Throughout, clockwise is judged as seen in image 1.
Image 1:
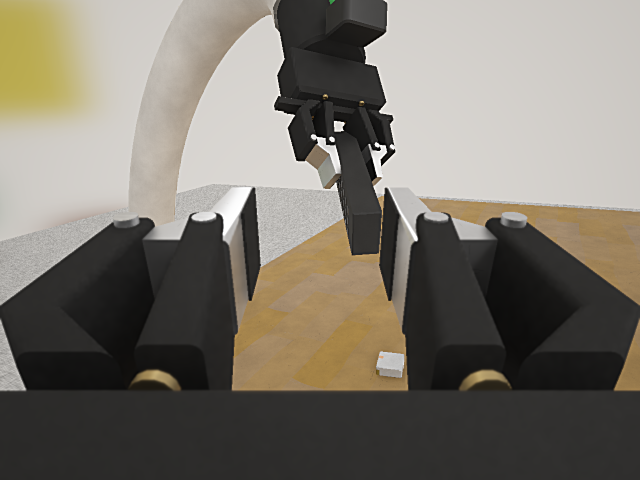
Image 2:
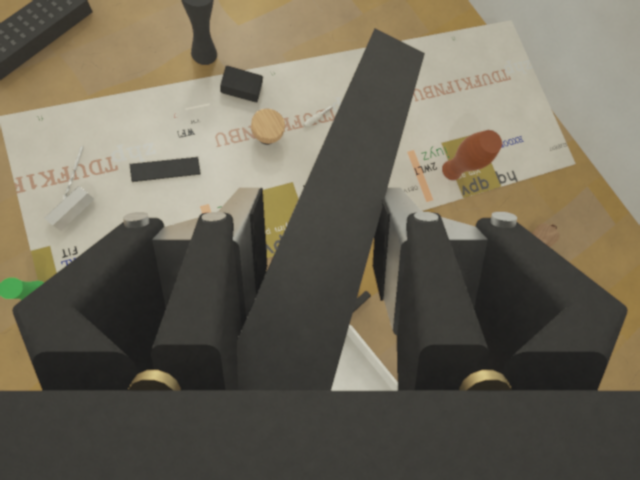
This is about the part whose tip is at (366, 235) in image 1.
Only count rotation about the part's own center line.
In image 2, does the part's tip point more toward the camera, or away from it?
Away

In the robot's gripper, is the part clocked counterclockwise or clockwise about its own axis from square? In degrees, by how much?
Counterclockwise, 18°
